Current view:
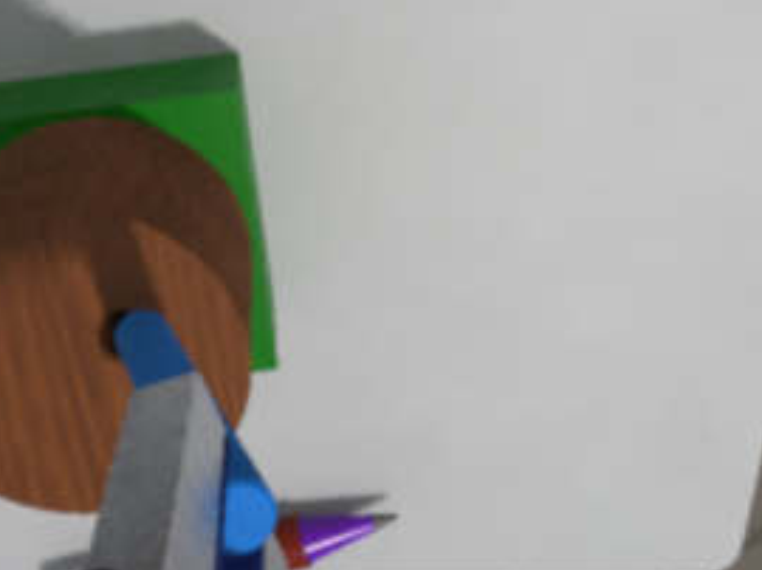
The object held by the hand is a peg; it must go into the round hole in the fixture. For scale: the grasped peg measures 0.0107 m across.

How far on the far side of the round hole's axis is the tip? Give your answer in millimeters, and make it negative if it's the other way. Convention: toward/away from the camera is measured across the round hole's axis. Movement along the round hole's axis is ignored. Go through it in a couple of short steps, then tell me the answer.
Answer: Tip at (142, 335), round hole at (125, 337)
Gap along the axis ≈ 4.2 mm
Pushed straight in, it lands at (144, 324)
Its miss has a component of 16.7 px towards the camera
Scale that way ≈ 4.41 px/mm
Offset = 16.7 / 4.41 = 3.8 mm
Answer: -3.8

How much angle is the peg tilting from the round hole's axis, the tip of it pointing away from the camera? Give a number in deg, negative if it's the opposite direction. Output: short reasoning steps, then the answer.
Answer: Tip at (142, 335)
50 mm back along its center line: (194, 435)
If it were straight, that would be at (111, 503)
The difference has a component of 69.9 px towards the camera
At about 5.48 px/mm, that's 69.9 / 5.48 = 12.8 mm
Its rear end leans asin(12.8 / 50) = 15° that way, so its tip points away from the camera
Answer: +15

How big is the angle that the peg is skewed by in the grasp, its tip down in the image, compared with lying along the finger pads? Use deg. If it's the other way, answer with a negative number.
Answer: +6

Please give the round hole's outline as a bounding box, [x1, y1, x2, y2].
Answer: [97, 313, 154, 362]

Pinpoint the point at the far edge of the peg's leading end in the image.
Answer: (139, 358)

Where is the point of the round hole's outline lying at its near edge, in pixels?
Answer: (130, 313)

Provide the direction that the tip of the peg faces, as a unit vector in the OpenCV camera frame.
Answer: [-0.27, -0.19, 0.94]

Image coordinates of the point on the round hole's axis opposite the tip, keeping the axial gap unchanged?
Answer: (123, 349)

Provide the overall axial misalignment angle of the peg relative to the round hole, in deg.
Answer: 19 deg
